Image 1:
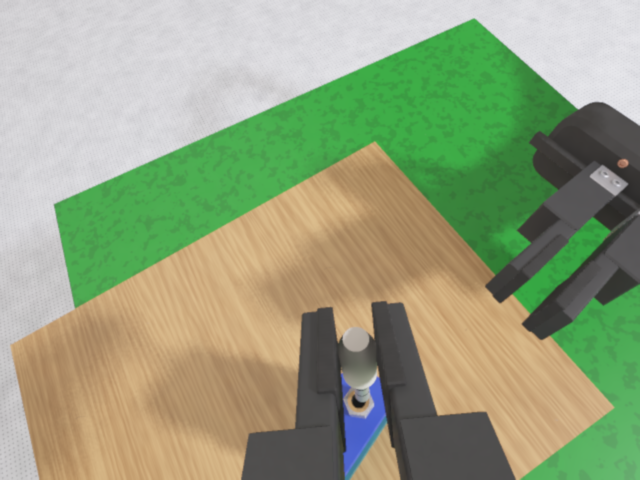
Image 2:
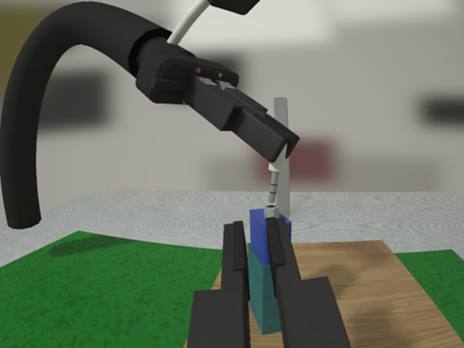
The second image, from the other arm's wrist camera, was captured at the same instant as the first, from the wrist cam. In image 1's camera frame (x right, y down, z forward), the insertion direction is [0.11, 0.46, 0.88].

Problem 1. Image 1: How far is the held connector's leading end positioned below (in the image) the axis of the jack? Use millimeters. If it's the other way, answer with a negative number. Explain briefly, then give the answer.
Tip at [362, 395], jack at [358, 400]
Gap along the axis ≈ 5.2 mm
Pushed straight in, it lands at [362, 396]
Its miss has a component of 4.0 px up in the image
Scale that way ≈ 2.34 px/mm
Offset = 4.0 / 2.34 = 1.7 mm
=> -1.7

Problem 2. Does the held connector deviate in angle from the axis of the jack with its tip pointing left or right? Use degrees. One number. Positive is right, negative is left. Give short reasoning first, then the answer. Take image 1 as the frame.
Tip at [362, 395]
50 mm back along its center line: [357, 351]
If it were straight, that would be at [359, 376]
The difference has a component of 1.5 px left
At about 2.91 px/mm, that's 1.5 / 2.91 = 0.5 mm
Its tail end leans asin(0.5 / 50) = 1° that way, so its tip points right
=> 1

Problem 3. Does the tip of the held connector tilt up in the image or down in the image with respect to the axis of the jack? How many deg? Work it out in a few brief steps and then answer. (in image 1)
Tip at [362, 395]
50 mm back along its center line: [357, 351]
If it were straight, that would be at [359, 376]
The difference has a component of 25.0 px up in the image
At about 2.98 px/mm, that's 25.0 / 2.98 = 8.4 mm
Its tail end leans asin(8.4 / 50) = 10° that way, so its tip points down in the image
=> down, 10 degrees

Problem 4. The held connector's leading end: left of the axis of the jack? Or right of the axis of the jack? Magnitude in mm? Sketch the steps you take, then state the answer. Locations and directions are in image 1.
Tip at [362, 395], jack at [358, 400]
Gap along the axis ≈ 5.2 mm
Pushed straight in, it lands at [362, 396]
Its miss has a component of 4.3 px right
Scale that way ≈ 2.21 px/mm
Offset = 4.3 / 2.21 = 1.9 mm
=> right, 1.9 mm
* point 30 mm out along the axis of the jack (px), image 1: [356, 391]
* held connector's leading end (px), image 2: [271, 201]
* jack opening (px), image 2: [271, 206]
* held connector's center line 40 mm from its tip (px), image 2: [277, 158]
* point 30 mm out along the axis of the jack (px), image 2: [270, 174]
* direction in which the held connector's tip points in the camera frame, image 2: [-0.09, 0.96, 0.27]
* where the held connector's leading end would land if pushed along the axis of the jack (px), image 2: [271, 207]

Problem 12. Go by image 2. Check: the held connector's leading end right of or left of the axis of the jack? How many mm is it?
right, 0.4 mm
